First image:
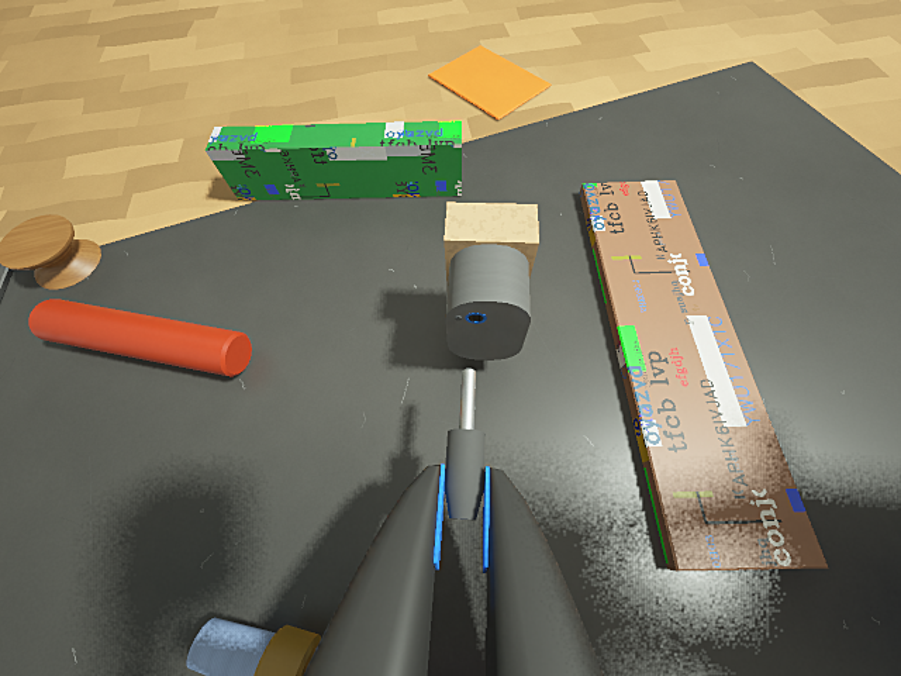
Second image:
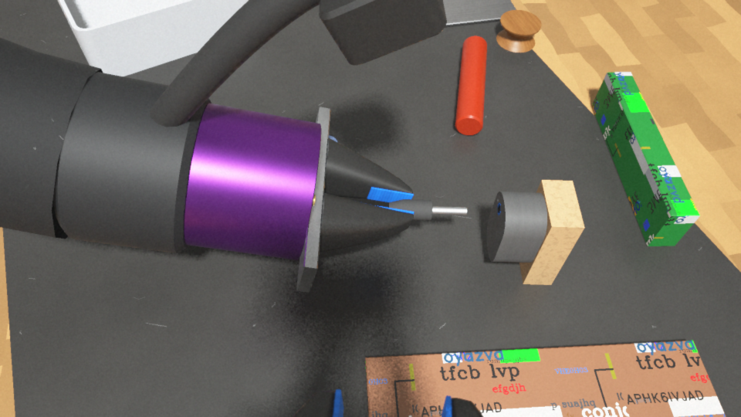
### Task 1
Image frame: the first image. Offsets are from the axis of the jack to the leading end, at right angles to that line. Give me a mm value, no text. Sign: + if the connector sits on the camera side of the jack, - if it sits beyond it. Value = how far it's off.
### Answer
-4.5
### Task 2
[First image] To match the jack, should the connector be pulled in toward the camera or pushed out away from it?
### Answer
Pulled in
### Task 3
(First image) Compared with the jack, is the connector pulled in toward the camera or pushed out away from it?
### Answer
Pushed out
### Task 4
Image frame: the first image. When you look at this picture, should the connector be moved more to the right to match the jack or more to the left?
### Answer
right
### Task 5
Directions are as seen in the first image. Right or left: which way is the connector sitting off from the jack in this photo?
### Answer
left
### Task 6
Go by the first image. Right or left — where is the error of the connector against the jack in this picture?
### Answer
Left
